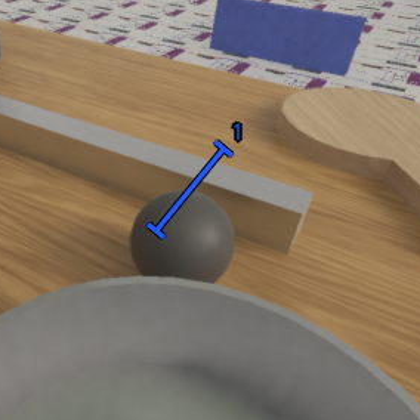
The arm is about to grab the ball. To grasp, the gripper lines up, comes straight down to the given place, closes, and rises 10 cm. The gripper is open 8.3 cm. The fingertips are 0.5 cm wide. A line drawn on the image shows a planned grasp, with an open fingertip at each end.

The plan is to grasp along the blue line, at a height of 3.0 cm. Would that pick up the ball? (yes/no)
no
